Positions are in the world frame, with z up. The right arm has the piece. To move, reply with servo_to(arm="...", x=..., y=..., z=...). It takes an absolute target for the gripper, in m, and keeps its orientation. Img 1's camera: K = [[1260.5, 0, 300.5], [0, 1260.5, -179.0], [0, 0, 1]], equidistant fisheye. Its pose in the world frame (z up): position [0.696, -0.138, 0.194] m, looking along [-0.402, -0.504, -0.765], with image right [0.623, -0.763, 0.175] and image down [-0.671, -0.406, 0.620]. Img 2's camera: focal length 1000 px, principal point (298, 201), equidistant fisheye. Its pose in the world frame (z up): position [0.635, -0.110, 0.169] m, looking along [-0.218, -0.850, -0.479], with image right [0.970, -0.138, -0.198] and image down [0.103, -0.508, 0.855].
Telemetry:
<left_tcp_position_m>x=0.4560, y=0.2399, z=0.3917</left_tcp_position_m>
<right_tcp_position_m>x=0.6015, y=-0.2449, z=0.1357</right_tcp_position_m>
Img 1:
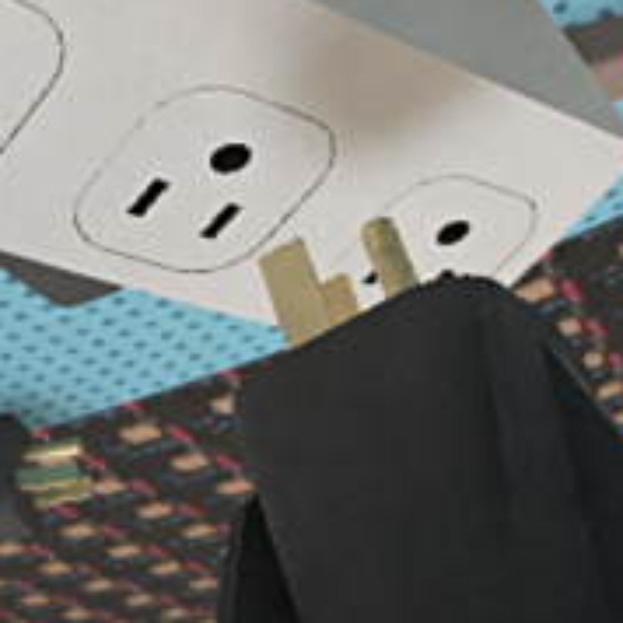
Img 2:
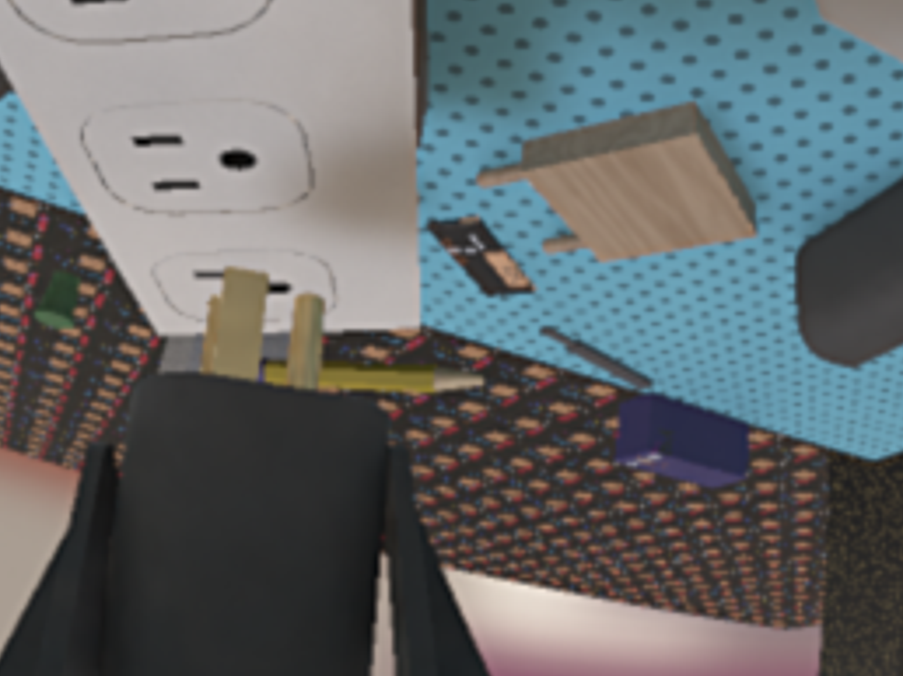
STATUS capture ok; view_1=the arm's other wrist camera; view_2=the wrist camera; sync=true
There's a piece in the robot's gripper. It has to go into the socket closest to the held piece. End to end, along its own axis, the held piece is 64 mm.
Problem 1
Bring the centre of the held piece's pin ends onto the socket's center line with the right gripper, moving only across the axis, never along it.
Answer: servo_to(arm="right", x=0.5913, y=-0.2364, z=0.1376)
